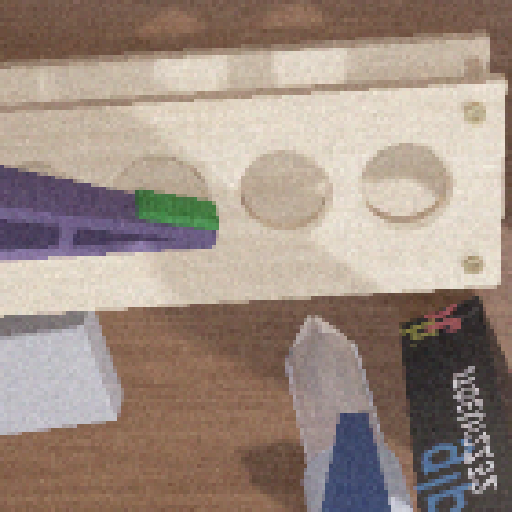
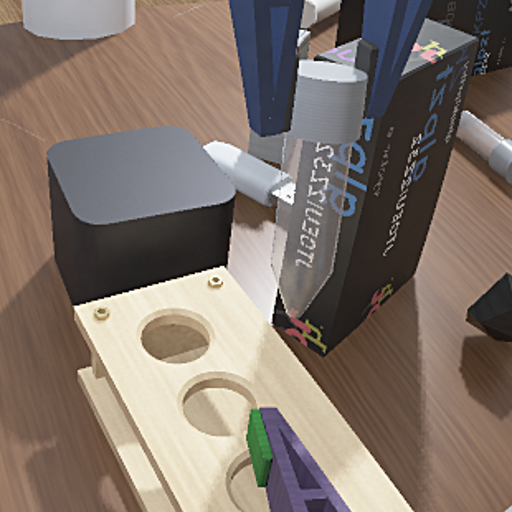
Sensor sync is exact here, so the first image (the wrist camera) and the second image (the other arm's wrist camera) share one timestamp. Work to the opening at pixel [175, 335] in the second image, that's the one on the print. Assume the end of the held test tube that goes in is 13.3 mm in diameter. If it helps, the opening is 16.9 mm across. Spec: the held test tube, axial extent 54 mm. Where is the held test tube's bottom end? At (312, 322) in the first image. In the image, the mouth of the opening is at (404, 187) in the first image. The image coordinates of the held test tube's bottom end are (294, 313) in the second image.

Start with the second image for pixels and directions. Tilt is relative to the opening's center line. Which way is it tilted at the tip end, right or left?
right
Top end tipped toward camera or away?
away
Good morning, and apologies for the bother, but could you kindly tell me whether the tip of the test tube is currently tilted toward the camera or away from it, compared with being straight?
Toward
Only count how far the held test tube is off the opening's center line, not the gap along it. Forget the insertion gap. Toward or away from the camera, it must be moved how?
Away from the camera
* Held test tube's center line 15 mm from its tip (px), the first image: (325, 372)
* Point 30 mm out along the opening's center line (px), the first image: (414, 266)
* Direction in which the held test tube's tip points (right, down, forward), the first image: [-0.18, -0.64, 0.75]
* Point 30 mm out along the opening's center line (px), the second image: (182, 234)
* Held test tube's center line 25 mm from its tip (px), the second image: (309, 209)
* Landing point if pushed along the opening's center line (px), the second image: (282, 365)
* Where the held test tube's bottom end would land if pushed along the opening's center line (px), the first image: (313, 278)
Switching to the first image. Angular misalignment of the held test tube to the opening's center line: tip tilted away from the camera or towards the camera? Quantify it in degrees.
Towards, 4 degrees
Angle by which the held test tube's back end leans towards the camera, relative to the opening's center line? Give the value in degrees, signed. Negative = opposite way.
-4
